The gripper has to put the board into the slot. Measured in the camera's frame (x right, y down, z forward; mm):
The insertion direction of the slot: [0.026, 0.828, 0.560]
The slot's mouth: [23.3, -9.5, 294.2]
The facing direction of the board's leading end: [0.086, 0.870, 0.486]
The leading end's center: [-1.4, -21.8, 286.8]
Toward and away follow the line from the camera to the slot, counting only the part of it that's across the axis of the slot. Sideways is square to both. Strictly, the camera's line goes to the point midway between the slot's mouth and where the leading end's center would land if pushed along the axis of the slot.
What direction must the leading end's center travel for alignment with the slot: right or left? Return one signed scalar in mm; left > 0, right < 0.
-24
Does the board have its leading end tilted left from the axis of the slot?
no
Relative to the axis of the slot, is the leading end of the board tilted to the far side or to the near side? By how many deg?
near side, 5°
